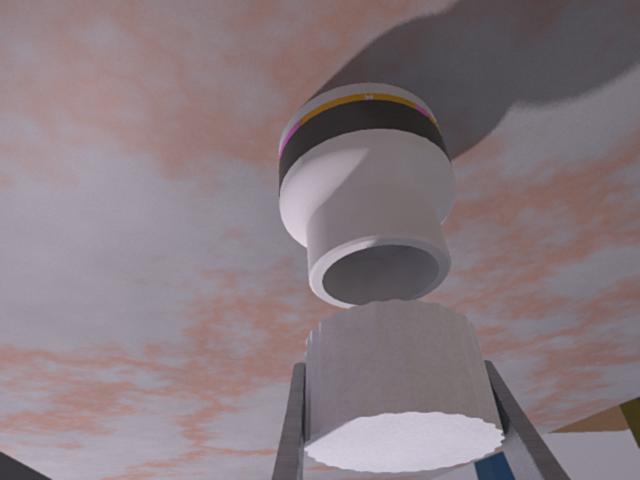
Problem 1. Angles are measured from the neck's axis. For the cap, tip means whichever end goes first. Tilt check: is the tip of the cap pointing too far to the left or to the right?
right
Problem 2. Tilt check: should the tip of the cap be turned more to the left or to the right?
left
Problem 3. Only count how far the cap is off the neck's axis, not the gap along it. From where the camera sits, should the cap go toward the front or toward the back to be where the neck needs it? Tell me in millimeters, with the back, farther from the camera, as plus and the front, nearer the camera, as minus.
-9.2 mm
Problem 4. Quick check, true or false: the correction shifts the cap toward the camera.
True
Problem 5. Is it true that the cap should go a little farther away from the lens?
No
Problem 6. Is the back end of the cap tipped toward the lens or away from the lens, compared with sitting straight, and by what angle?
Toward the lens, 6°
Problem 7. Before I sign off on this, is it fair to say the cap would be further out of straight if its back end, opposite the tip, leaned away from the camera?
No
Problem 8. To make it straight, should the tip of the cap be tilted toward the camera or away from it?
The tip should be tilted 6° toward the camera.
